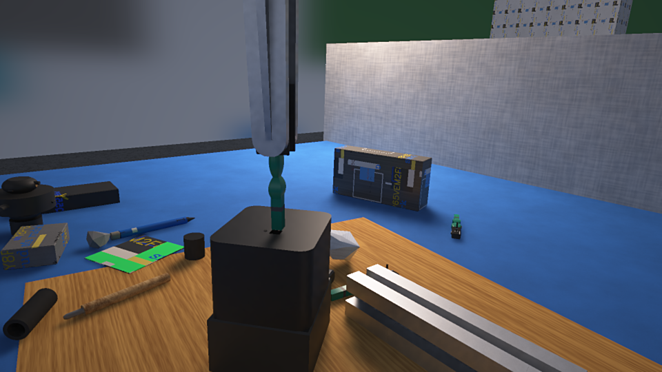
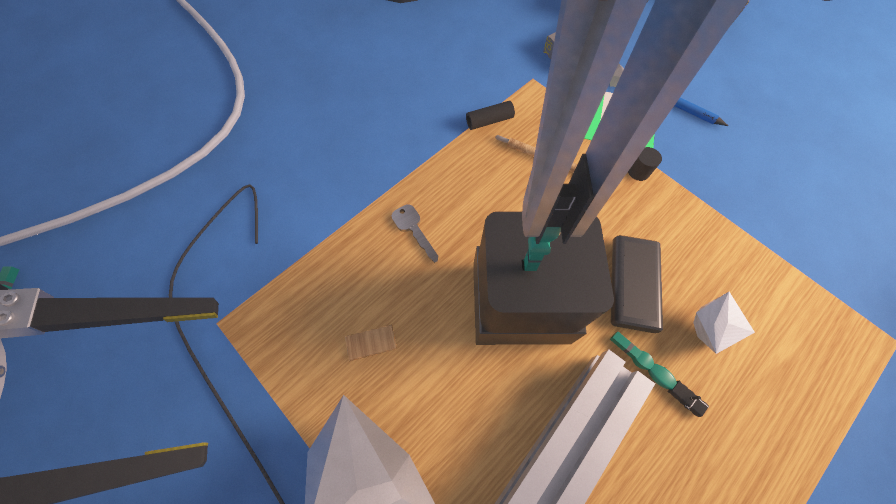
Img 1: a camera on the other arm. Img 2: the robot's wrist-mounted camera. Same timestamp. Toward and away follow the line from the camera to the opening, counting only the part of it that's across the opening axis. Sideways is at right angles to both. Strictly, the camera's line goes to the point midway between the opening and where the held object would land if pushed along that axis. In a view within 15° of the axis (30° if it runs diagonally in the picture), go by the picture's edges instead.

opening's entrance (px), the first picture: (275,232)
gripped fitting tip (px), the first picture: (278,228)
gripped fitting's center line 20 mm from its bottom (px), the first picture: (277,192)
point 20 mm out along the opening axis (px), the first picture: (275,196)
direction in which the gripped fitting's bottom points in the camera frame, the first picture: [-0.01, 0.96, 0.27]
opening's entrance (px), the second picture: (527,264)
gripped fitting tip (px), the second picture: (529,265)
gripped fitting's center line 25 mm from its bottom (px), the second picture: (540,243)
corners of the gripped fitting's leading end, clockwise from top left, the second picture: (523,260), (535,260), (536,271), (524,271)
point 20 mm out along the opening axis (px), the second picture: (536,248)
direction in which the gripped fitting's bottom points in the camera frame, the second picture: [0.00, 0.43, 0.90]
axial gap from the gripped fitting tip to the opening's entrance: 2.3 mm
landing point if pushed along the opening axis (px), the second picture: (529,267)
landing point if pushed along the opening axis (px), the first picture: (278,232)
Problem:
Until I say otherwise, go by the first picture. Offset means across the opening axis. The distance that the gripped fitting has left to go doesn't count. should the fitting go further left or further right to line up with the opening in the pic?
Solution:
further left
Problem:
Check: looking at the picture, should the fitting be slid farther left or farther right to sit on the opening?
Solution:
Farther left
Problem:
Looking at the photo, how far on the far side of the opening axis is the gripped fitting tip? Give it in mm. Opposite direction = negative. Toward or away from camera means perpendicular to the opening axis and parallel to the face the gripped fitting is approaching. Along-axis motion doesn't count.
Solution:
0.0
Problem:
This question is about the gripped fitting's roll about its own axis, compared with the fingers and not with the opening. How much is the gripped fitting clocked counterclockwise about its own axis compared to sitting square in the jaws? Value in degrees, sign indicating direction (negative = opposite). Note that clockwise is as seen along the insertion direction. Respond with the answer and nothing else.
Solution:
0
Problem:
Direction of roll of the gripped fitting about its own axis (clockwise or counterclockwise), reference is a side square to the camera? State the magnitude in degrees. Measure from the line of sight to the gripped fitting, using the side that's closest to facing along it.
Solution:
Unclear from this view: probably between 30° clockwise and 13° counterclockwise. A closer look or another angle would help.
